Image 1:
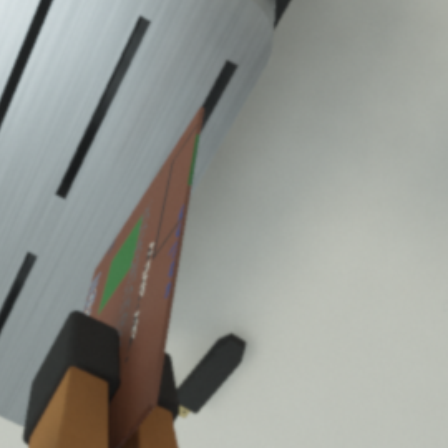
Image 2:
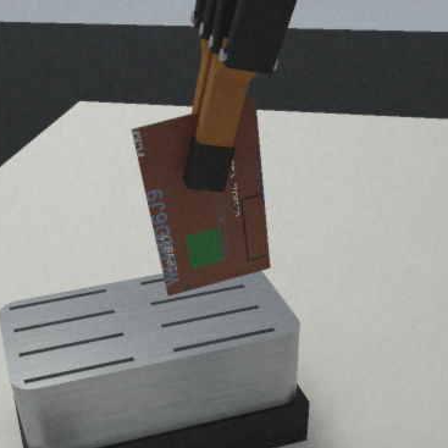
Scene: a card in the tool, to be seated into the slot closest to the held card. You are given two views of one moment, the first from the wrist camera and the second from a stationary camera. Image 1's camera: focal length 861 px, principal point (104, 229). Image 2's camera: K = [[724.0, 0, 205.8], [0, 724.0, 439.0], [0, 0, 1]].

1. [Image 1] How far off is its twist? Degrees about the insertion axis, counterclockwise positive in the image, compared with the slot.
-3
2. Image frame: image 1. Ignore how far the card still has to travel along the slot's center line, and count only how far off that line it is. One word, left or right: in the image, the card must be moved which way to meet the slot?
right
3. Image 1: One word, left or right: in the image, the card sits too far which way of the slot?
left
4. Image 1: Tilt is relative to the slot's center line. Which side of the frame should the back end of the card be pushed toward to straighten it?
Left
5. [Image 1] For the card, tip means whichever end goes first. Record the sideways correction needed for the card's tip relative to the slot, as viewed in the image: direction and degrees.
Right, 3°
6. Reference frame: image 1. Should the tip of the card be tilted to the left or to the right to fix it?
The tip should be tilted to the right.
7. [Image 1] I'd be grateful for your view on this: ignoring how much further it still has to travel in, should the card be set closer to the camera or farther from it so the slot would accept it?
farther
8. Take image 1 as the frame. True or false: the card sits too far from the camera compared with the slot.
False
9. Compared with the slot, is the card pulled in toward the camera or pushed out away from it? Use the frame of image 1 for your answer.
Pulled in
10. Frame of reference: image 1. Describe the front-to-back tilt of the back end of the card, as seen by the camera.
Leaning away from the camera
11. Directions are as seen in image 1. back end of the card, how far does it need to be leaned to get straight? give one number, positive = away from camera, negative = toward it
-8°
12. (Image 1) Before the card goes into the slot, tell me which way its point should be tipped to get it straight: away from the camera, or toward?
Away
